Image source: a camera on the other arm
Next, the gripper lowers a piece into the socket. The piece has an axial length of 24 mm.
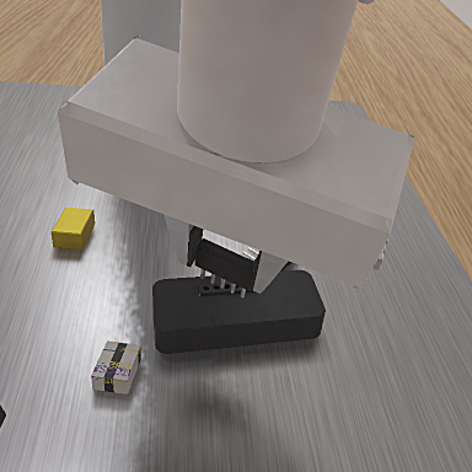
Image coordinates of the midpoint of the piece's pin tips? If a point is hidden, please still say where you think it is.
(222, 286)

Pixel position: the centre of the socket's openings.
(226, 286)

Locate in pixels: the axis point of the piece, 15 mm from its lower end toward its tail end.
(225, 267)

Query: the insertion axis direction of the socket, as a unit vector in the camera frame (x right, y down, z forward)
[-0.13, 0.82, 0.55]

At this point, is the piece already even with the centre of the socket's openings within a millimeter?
No

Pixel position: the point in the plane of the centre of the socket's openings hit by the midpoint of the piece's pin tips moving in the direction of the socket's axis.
(220, 312)

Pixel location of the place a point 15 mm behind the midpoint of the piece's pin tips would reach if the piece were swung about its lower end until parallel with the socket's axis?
(224, 260)

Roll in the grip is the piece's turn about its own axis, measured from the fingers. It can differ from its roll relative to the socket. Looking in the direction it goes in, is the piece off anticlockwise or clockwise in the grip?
clockwise

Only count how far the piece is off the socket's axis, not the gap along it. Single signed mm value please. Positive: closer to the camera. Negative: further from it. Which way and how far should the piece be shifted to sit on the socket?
-18

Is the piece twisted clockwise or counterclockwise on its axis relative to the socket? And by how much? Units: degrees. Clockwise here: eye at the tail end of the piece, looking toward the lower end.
35° clockwise

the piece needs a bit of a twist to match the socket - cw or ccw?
ccw

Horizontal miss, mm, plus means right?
-2 mm

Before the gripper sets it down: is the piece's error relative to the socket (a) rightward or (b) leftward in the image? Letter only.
b

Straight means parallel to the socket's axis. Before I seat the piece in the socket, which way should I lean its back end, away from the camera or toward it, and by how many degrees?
Away from the camera, by 15 degrees.

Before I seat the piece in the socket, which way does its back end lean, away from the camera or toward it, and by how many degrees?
Toward the camera, by 15 degrees.

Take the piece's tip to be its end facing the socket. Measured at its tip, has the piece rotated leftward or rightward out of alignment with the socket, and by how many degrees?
Leftward, 3°

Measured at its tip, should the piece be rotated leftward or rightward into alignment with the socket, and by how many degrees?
Rightward, 3°

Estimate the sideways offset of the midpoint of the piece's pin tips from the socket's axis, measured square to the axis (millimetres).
18
